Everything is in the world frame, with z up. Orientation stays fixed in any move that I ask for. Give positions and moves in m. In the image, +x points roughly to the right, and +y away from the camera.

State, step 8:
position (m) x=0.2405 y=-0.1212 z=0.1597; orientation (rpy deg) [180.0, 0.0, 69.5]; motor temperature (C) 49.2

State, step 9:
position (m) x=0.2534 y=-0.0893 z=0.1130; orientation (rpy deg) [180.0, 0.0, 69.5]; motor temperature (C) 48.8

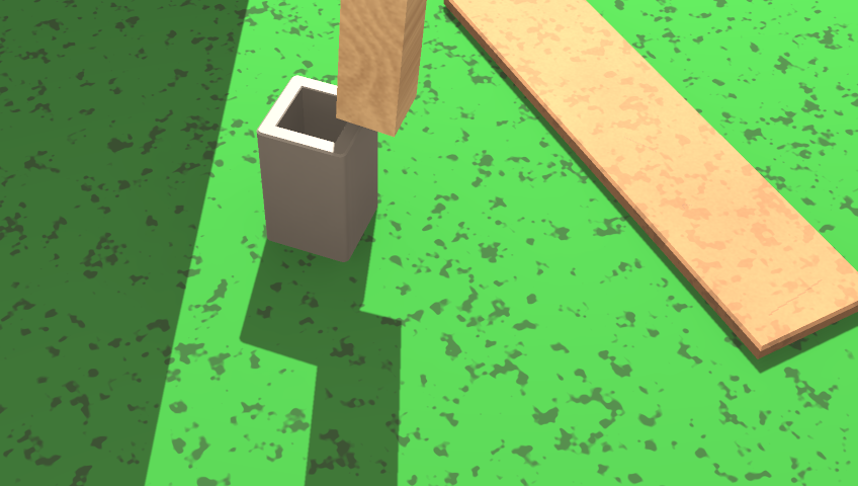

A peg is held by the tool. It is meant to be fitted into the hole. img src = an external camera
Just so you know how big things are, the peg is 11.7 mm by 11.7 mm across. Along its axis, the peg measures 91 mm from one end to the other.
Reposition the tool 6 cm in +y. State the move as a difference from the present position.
x=0.0000 y=0.0600 z=0.0000

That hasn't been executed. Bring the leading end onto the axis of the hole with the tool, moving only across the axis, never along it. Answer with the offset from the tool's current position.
x=-0.0111 y=0.0010 z=0.0000

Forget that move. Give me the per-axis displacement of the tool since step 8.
x=0.0129 y=0.0319 z=-0.0467
